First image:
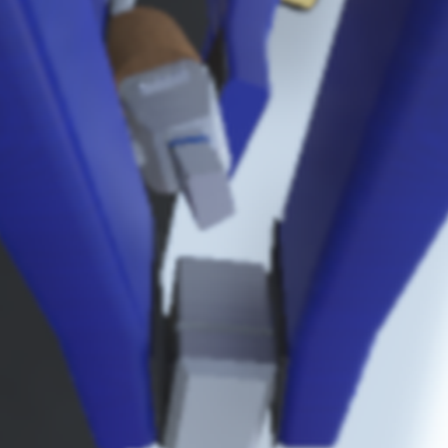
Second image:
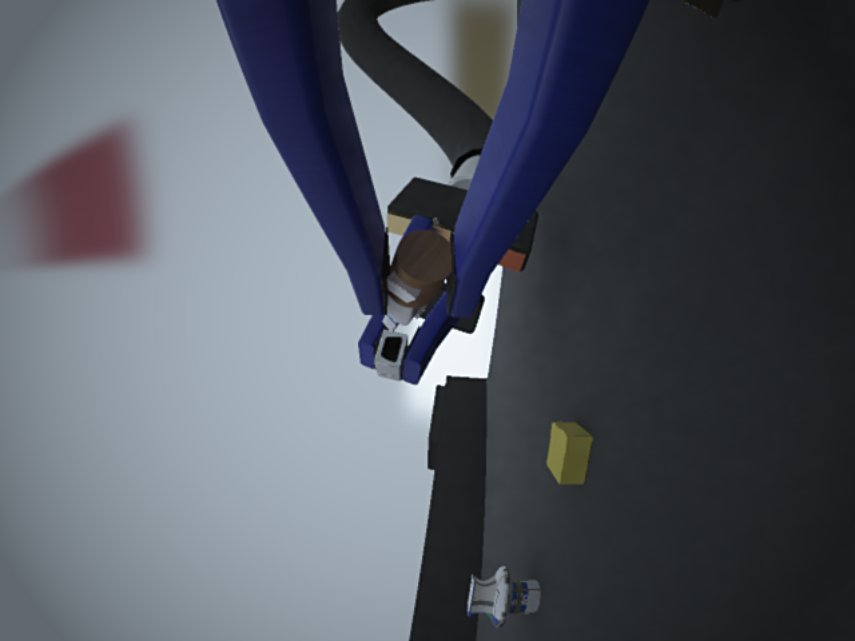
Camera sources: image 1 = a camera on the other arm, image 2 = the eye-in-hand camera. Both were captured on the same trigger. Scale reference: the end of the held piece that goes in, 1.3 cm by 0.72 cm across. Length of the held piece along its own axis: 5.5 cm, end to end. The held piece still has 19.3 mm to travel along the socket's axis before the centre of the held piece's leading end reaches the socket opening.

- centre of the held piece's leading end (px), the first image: (212, 199)
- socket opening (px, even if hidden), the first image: (212, 306)
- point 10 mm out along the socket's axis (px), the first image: (209, 266)
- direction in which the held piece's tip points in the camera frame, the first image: [0.27, 0.77, -0.58]
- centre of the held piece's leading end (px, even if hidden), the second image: (393, 319)
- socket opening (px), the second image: (391, 348)
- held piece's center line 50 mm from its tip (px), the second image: (422, 262)
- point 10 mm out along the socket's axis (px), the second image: (390, 340)
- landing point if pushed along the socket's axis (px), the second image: (395, 336)
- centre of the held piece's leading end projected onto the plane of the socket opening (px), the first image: (218, 270)
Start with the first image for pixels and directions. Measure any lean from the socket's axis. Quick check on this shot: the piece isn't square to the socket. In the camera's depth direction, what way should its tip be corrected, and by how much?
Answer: Toward the camera, 3°
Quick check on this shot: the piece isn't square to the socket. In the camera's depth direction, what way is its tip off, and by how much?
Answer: Away from the camera, 3°
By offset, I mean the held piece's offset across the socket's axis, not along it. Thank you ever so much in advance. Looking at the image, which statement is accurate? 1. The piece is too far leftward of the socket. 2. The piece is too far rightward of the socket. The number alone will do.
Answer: 2
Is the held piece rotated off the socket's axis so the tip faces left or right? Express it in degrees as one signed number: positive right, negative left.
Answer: 14
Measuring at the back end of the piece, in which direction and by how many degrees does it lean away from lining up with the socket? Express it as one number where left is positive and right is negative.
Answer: +14°
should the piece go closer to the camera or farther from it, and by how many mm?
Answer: farther from the camera, 7.1 mm
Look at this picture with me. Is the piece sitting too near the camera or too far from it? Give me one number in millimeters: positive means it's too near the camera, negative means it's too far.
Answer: +7.1 mm
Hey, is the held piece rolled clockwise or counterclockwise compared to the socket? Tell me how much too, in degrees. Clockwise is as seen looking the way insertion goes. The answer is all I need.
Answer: clockwise, 20 deg
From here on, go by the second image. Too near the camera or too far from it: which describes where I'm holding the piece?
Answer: Too far from it.
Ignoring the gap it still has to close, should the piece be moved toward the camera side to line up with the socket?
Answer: Yes
